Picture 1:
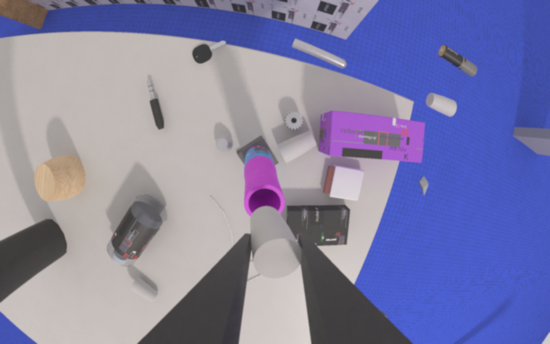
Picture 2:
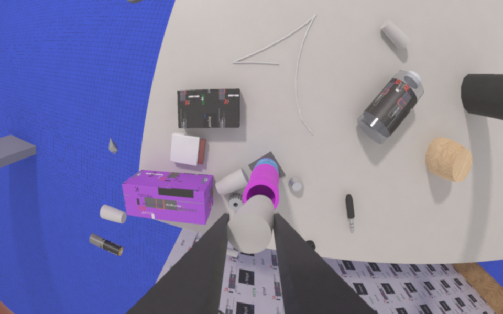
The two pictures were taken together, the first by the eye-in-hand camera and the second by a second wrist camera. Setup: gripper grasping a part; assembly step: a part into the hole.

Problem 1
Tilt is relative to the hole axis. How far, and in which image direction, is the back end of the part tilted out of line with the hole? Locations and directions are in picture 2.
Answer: 5° to the left
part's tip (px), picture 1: (265, 220)
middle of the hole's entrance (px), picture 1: (264, 203)
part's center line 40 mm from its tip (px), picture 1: (277, 256)
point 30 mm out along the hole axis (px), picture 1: (267, 223)
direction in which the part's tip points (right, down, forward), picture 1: [-0.18, -0.29, 0.94]
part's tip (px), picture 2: (260, 208)
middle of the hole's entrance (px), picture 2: (260, 198)
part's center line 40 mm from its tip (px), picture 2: (249, 231)
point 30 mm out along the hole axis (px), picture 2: (258, 211)
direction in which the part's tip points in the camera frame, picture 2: [0.18, -0.12, 0.98]
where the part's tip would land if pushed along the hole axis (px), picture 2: (261, 198)
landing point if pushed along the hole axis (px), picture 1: (263, 204)
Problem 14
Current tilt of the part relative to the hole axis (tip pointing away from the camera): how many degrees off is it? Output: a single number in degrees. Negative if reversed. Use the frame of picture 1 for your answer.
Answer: -1
